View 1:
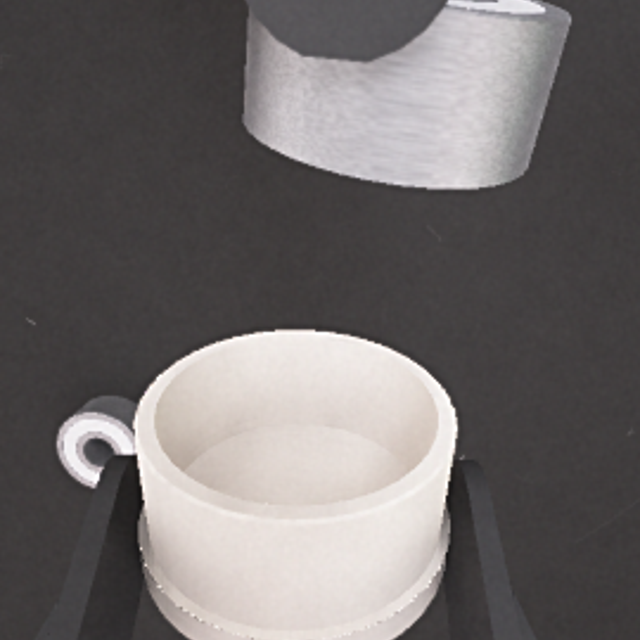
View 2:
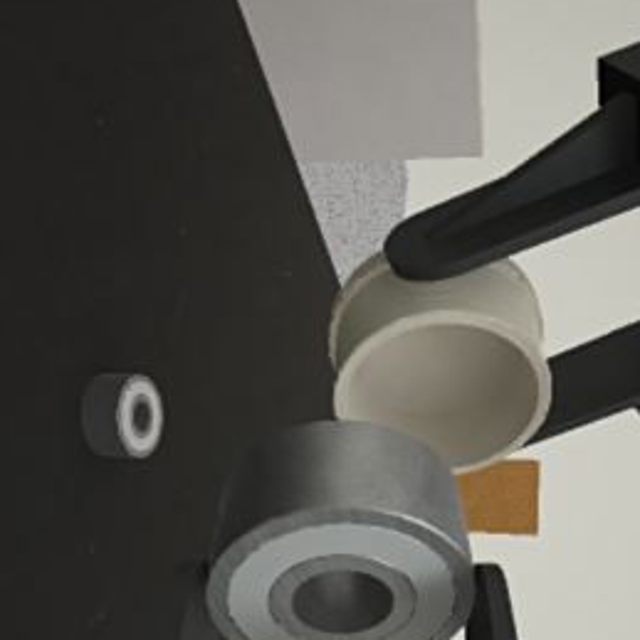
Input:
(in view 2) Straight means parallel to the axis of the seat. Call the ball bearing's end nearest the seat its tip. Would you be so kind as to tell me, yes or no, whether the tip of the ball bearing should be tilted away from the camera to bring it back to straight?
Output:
No

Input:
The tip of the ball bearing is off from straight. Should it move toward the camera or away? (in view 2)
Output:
toward

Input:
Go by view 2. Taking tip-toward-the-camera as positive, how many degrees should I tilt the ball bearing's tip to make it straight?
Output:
6 degrees

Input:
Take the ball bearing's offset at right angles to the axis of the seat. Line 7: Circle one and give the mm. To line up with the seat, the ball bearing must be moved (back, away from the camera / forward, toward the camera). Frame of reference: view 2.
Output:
Back, away from the camera, 6.6 mm

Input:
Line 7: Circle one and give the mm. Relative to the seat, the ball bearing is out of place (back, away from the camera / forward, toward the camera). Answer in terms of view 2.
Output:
Forward, toward the camera, 6.6 mm

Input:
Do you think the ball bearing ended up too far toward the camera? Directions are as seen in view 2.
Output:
Yes

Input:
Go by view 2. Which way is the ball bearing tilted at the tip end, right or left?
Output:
Left

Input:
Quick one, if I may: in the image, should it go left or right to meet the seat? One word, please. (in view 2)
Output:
right
